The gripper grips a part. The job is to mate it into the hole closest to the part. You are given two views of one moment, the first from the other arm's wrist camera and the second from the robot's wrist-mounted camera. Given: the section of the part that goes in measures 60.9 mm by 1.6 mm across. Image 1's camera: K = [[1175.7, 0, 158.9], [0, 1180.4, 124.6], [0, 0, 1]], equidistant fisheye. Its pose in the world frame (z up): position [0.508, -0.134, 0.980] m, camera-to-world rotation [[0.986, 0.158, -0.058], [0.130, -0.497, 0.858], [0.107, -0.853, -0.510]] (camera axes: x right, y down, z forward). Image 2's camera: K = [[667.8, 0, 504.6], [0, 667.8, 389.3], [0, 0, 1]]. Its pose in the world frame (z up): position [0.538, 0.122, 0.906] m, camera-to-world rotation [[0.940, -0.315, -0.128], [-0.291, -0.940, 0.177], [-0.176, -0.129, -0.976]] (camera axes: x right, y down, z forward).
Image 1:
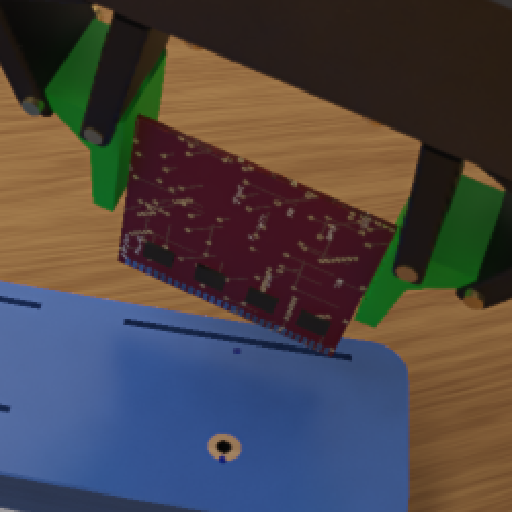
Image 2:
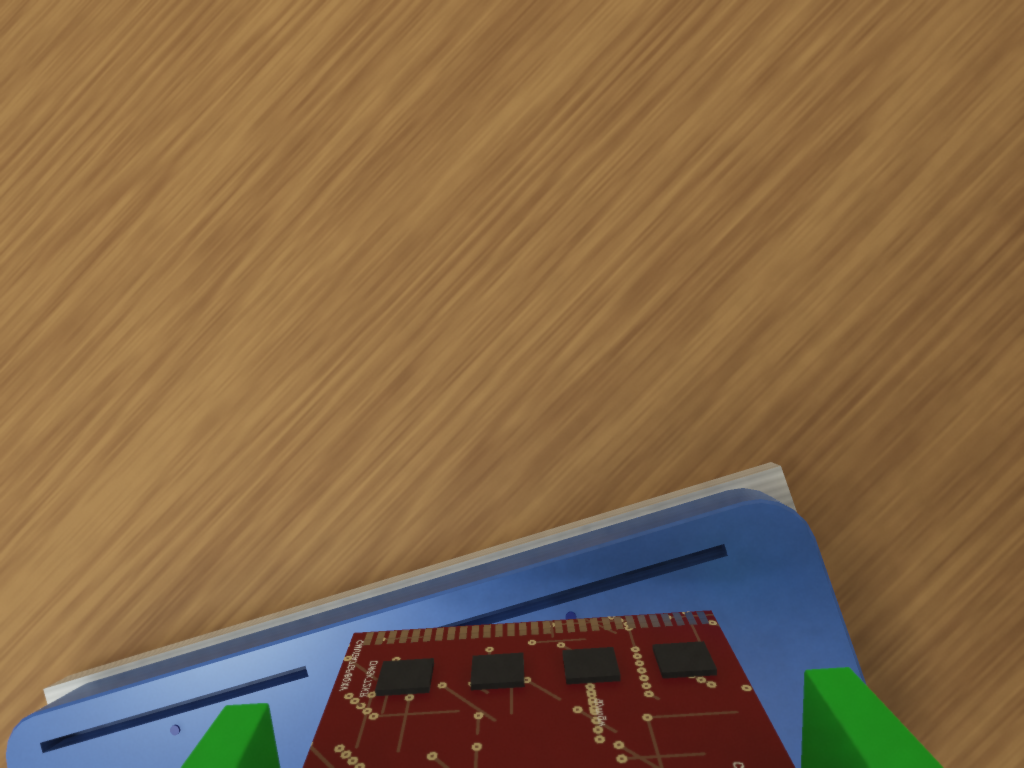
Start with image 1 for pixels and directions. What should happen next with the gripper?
Tilt the part's rear end 3° left and 16° to the far side, pivoting on its leading end. Twist it 15° counterclockwise, as seen from its rear end. Shift the part 5.2 mm right. Then push it straight in.
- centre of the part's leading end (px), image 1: (224, 306)
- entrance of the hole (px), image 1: (238, 340)
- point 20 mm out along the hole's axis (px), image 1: (249, 287)
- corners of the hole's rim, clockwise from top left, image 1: (126, 318), (350, 354), (350, 360), (124, 324)
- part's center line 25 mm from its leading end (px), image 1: (239, 259)
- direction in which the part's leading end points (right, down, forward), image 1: [-0.09, 0.58, 0.81]
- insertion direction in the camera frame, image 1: [-0.09, 0.78, 0.62]
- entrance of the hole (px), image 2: (564, 596)
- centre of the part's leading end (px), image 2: (531, 625)
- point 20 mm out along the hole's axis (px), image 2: (558, 634)
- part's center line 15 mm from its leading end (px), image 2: (535, 683)
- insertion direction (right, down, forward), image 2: [0.14, 0.01, 0.99]
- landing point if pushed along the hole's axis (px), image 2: (537, 603)
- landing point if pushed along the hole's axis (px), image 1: (218, 336)

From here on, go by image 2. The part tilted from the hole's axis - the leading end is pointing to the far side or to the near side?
near side

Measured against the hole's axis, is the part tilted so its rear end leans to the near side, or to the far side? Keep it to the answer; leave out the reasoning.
far side
